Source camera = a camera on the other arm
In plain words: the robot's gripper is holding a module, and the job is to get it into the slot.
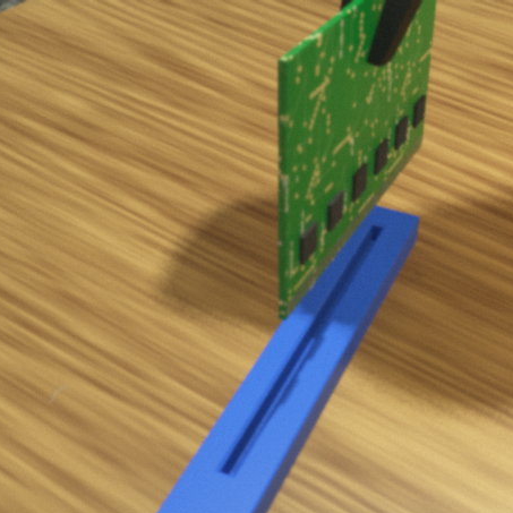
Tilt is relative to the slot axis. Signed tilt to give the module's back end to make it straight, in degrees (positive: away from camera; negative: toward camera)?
-6.2°
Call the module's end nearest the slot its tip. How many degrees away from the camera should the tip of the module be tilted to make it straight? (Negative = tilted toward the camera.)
6.2°
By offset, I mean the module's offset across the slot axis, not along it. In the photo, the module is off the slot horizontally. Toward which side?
The right side
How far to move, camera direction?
21.0 mm toward the camera.
